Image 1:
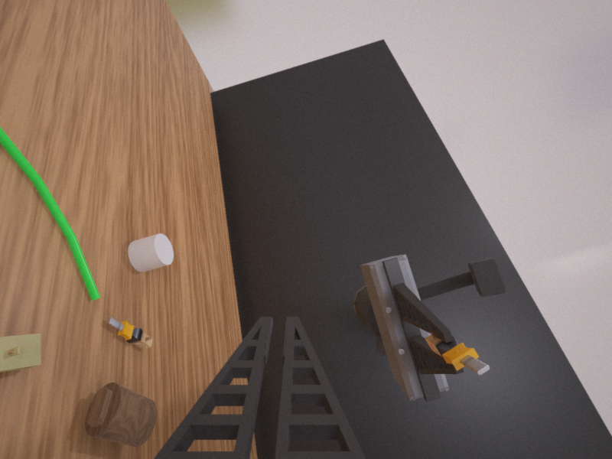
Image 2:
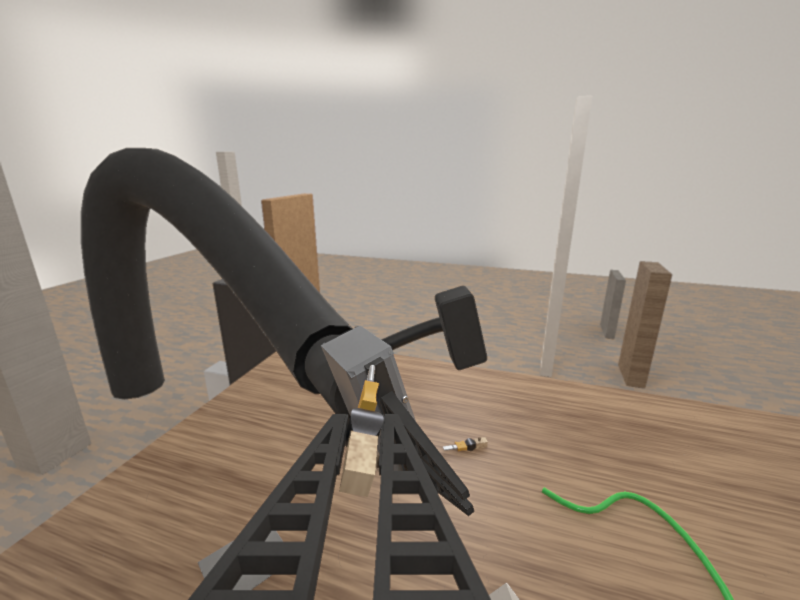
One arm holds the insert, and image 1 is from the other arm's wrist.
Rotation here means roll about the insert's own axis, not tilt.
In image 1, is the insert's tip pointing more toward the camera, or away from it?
Toward
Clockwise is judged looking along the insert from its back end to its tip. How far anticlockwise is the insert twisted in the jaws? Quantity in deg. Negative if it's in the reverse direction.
-15
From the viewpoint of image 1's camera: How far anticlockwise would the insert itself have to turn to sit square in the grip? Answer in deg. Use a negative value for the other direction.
-15
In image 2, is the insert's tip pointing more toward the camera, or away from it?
Away
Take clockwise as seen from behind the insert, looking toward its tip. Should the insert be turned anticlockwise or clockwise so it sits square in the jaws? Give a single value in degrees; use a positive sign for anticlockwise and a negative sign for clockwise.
15
